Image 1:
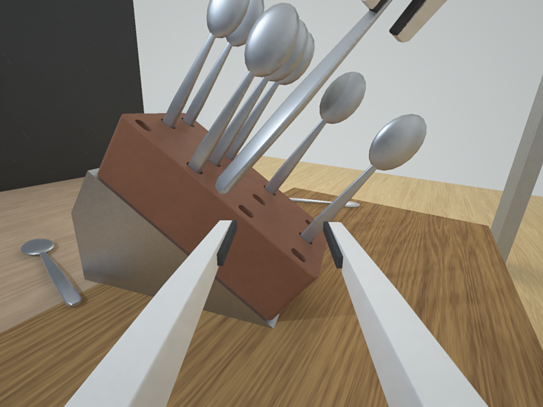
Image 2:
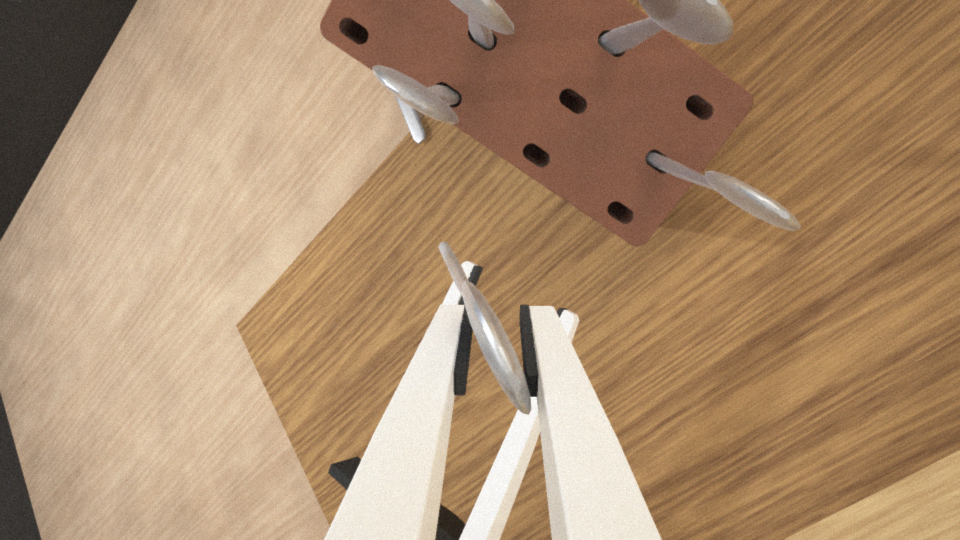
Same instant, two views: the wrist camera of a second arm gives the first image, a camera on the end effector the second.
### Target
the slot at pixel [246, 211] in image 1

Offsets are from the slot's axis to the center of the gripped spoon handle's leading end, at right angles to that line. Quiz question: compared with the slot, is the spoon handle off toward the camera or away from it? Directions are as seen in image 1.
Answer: Toward it
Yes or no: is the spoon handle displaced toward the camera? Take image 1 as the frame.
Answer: Yes
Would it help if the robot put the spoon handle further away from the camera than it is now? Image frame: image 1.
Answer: Yes
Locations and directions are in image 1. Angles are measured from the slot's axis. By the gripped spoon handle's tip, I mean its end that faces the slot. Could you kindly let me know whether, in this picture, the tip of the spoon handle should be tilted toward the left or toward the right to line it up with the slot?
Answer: The tip should be tilted toward the right.
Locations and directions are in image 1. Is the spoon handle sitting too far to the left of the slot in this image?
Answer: Yes
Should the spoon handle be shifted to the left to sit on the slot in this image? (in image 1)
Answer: No
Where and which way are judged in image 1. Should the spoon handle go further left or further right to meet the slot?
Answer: right
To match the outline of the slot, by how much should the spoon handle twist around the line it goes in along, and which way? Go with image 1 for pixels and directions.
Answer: Anticlockwise, 33°.
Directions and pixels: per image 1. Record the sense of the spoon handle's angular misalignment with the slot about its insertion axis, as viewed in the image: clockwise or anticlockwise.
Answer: clockwise
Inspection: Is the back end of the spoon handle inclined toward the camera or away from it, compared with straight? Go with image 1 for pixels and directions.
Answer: The back end is inclined 11° away from the camera.
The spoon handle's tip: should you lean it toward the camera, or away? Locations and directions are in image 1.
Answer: away
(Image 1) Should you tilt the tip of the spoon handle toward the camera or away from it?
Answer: away
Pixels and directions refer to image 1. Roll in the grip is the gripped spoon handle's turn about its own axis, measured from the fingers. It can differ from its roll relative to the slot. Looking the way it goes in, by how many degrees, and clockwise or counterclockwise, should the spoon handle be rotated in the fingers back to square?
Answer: It should be rotated 24° clockwise back to square.
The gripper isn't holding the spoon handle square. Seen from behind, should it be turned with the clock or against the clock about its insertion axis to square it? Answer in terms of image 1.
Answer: It should be turned with the clock.
